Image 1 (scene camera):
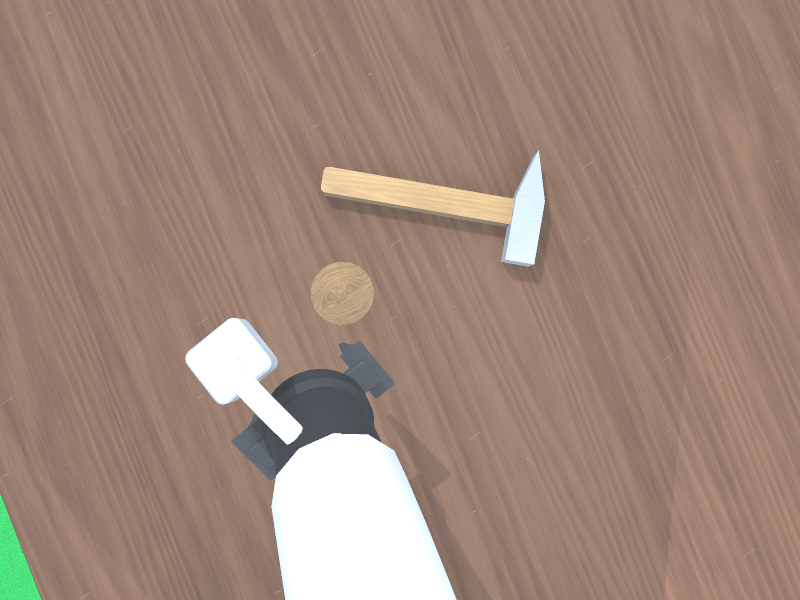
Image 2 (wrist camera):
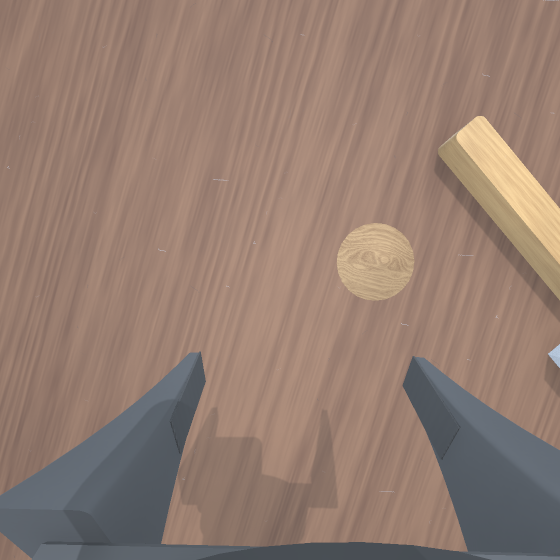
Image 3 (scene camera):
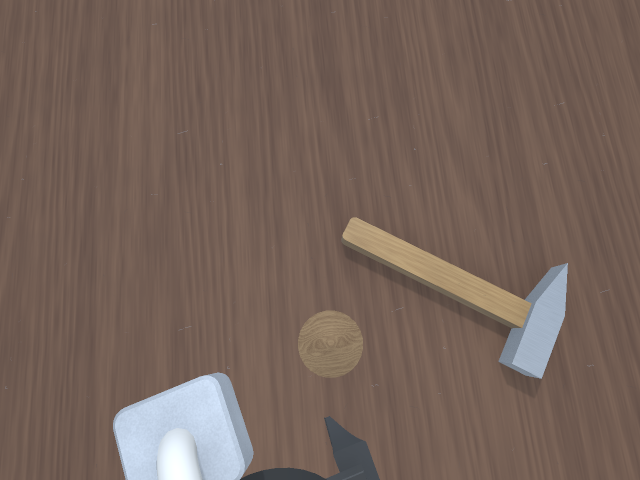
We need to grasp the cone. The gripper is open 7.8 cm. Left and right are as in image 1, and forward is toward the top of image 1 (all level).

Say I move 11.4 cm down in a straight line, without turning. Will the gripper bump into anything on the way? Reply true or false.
true
